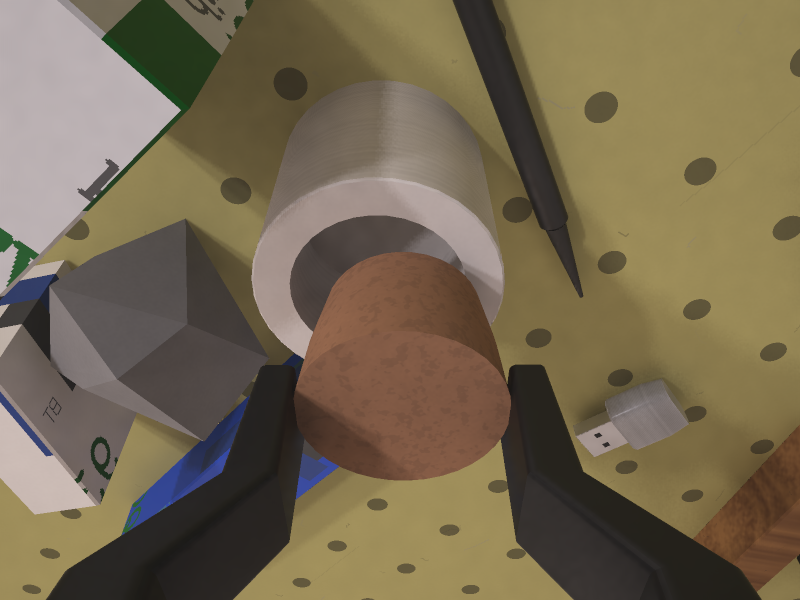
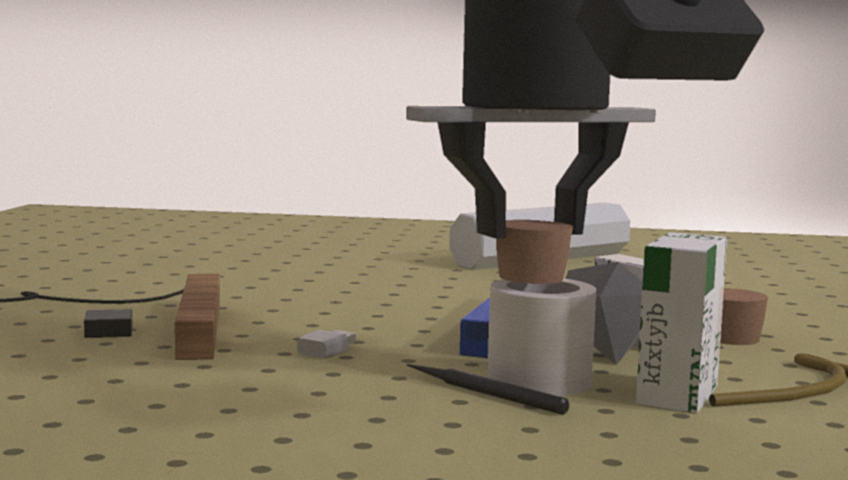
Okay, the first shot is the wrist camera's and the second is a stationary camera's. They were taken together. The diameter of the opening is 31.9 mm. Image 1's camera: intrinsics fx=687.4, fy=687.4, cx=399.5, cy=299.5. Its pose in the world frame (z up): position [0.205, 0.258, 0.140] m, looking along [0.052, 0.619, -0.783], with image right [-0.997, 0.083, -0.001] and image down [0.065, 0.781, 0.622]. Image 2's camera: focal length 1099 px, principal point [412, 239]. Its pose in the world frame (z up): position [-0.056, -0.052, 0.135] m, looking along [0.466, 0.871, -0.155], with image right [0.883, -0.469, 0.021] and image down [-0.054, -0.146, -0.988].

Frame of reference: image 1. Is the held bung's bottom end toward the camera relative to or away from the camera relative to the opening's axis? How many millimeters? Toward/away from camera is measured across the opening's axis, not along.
away, 2.7 mm
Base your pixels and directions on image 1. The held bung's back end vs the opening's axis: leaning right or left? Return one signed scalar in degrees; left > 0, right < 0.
0.7
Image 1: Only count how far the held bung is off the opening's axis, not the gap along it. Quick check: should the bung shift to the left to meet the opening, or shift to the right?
It should shift to the left.
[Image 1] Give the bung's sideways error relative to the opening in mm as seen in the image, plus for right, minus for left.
+4.6 mm
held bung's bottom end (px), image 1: [403, 315]
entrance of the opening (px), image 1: [378, 291]
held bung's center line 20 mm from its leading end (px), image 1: [402, 397]
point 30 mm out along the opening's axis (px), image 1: [373, 416]
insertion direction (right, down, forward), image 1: [0.00, -0.62, 0.78]
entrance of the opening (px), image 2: [543, 286]
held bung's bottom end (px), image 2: [531, 277]
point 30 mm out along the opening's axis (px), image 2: [545, 217]
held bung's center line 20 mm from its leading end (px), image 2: [533, 232]
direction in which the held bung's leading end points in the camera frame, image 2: [-0.03, 0.99, 0.15]
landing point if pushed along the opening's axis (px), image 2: [530, 285]
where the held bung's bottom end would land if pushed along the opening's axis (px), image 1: [403, 303]
